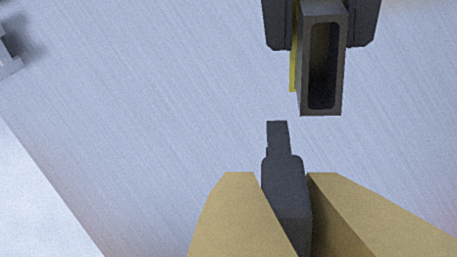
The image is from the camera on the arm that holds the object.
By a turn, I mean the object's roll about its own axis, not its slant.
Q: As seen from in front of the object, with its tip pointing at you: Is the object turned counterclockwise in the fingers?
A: no
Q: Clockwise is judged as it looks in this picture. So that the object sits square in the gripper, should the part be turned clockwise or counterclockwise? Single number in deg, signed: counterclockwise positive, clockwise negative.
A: -5
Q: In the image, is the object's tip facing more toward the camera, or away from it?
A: away
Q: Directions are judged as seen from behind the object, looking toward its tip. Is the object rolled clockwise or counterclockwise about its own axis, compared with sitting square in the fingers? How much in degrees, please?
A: 5° counterclockwise
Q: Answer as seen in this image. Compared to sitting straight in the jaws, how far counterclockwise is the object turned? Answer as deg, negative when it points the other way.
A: 5
